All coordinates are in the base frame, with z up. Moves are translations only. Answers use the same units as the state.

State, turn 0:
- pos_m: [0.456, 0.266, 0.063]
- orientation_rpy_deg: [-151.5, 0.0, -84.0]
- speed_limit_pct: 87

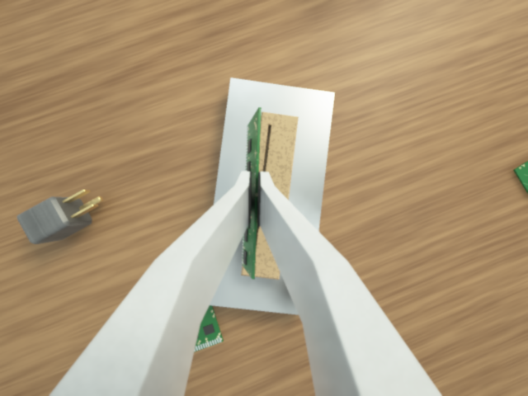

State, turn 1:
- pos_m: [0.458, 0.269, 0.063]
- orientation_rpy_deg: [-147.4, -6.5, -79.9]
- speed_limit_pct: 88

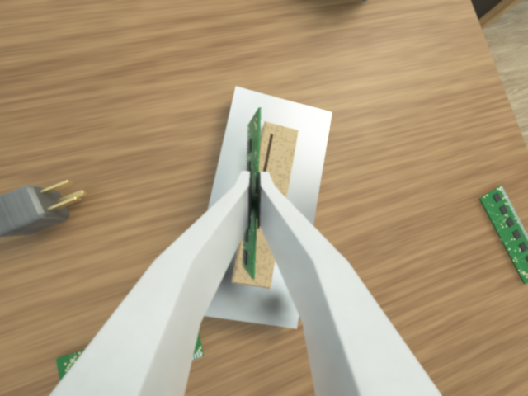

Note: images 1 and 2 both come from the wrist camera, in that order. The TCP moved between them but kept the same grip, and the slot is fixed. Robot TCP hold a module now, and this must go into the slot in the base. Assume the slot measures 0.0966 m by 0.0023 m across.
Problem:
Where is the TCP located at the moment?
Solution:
[0.458, 0.269, 0.063]
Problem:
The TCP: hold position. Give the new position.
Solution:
[0.458, 0.269, 0.063]
